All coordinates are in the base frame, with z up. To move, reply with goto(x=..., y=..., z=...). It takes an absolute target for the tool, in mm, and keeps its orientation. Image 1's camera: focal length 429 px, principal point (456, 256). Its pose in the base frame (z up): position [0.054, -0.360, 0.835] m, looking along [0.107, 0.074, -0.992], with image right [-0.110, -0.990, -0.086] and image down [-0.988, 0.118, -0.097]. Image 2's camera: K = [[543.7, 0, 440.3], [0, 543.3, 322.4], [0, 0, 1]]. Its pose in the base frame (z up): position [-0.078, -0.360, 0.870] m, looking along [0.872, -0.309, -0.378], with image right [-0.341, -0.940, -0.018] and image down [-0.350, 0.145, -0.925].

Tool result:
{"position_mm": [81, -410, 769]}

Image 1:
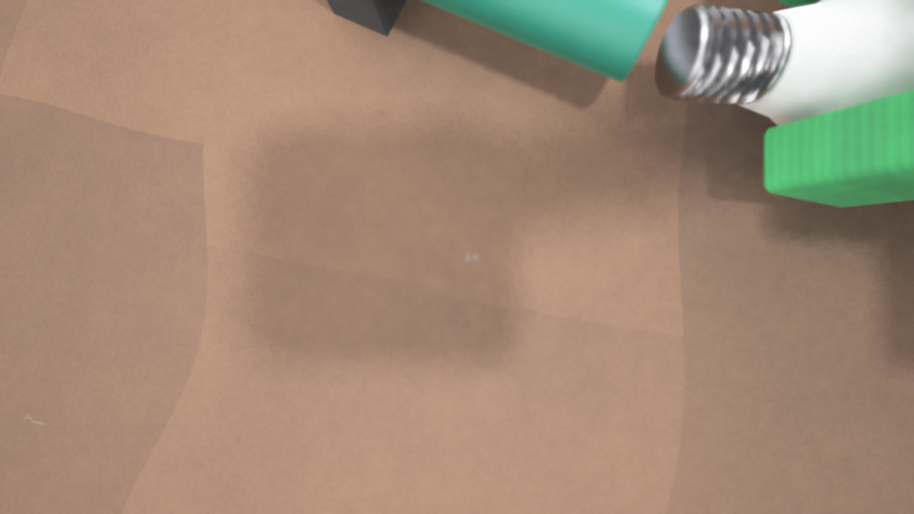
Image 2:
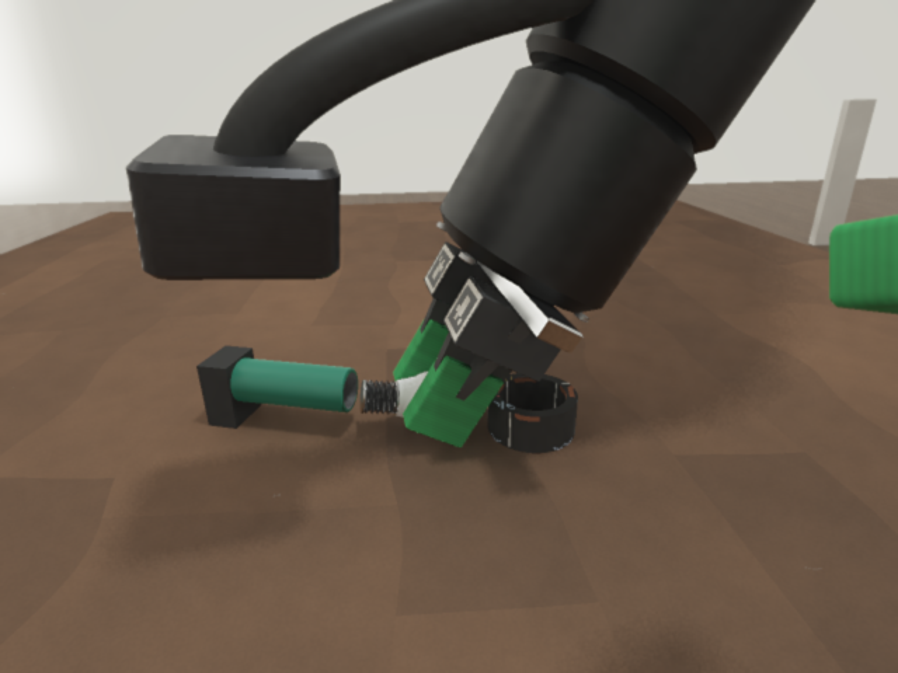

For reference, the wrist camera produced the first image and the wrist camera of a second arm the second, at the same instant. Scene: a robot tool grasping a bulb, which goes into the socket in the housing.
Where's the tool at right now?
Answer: [81, -410, 769]
